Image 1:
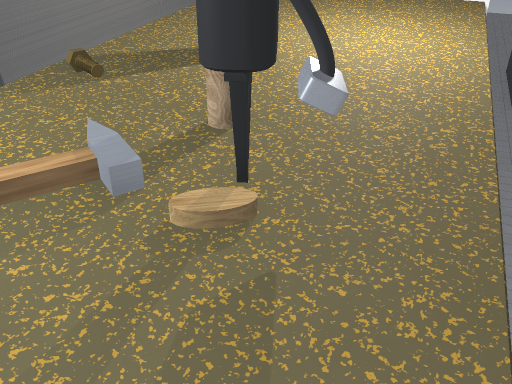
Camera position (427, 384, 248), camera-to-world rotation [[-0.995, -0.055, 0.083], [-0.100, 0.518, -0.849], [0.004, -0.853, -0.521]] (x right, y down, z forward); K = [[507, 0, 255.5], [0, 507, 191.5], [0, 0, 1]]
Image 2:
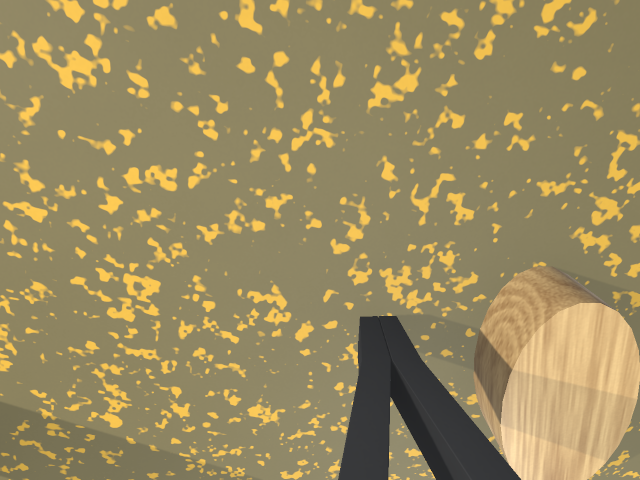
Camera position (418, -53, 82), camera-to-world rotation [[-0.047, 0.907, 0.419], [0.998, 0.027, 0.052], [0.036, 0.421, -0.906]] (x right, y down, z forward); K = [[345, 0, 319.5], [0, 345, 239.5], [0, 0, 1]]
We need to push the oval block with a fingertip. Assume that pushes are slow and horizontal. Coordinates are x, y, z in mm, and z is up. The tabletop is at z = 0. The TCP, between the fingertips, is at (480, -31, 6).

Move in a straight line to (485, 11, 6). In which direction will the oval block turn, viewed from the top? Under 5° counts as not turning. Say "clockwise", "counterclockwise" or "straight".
clockwise
